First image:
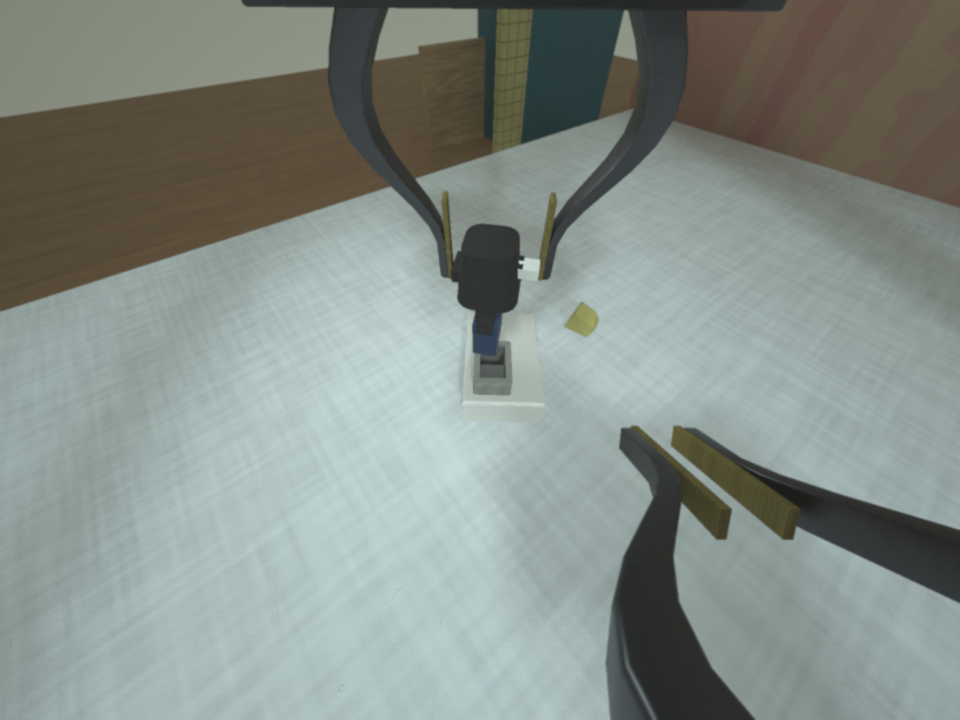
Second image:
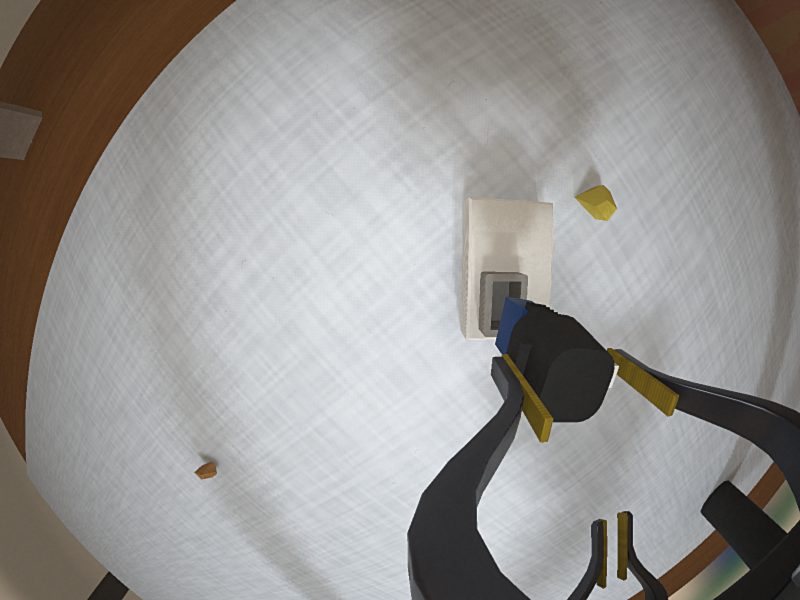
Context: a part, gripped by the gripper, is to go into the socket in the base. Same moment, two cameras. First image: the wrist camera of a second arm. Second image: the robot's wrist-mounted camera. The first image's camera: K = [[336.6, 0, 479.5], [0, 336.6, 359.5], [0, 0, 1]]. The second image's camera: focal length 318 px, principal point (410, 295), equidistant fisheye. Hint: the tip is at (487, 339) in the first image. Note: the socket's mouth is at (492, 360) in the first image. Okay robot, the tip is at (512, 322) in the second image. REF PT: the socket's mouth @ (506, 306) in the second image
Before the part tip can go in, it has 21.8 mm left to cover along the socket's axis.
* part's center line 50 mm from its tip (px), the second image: (561, 371)
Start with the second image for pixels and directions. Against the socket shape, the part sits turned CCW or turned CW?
CW
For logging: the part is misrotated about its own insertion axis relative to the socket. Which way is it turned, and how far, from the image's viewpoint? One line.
clockwise 9 degrees
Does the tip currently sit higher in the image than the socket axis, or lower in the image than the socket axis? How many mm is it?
lower, 3 mm
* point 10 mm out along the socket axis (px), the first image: (493, 350)
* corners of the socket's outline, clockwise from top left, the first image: (480, 344), (505, 345), (506, 378), (479, 377)
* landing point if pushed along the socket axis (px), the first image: (486, 364)
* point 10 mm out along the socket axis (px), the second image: (512, 310)
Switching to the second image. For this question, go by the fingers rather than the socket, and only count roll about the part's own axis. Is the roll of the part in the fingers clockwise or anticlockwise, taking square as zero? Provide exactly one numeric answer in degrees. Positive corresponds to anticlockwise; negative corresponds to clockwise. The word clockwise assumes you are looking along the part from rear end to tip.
-9
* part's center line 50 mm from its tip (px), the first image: (490, 263)
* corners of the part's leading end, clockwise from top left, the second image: (505, 297), (529, 301), (518, 345), (495, 342)
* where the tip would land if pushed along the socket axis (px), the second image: (499, 311)
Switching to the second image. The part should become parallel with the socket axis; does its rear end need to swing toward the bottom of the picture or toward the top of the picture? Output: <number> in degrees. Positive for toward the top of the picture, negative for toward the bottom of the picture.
3
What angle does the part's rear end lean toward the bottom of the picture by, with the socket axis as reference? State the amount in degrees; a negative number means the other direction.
3
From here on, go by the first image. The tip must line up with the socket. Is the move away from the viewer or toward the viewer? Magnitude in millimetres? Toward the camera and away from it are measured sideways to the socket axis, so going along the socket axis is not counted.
away, 3 mm
